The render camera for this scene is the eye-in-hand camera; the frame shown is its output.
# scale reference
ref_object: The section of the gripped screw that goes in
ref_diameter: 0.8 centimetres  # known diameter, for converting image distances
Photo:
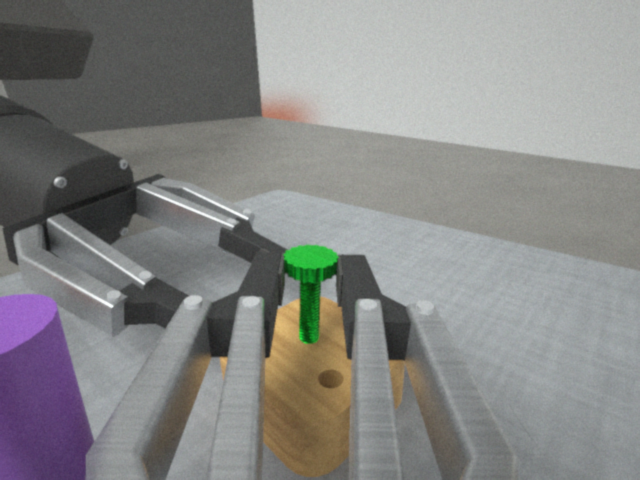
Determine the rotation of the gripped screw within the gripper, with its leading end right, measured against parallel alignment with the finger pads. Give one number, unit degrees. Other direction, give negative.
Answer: 0
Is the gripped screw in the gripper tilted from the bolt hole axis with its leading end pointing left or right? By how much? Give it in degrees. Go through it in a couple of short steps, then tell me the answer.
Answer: Leading end at (308, 338)
30 mm back along its center line: (310, 269)
If it were straight, that would be at (306, 269)
The difference has a component of 4.6 px right
At about 2.84 px/mm, that's 4.6 / 2.84 = 1.6 mm
Its back end leans asin(1.6 / 30) = 3° that way, so its leading end points left
Answer: left, 3 degrees
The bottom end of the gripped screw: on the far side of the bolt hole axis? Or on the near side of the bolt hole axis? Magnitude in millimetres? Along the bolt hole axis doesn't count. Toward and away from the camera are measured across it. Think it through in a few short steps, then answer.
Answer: Leading end at (308, 338), bolt hole at (330, 378)
Gap along the axis ≈ 3.5 mm
Pushed straight in, it lands at (309, 345)
Its miss has a component of 34.0 px to the far side
Scale that way ≈ 1.9 px/mm
Offset = 34.0 / 1.9 = 17.9 mm
Answer: far side, 17.9 mm
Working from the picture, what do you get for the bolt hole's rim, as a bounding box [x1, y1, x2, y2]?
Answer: [318, 369, 343, 388]
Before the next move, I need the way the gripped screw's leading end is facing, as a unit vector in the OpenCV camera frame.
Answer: [-0.03, 0.91, 0.40]
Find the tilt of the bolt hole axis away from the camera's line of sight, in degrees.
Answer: 46 degrees
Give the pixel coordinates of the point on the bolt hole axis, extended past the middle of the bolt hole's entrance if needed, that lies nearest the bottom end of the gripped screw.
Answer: (330, 370)
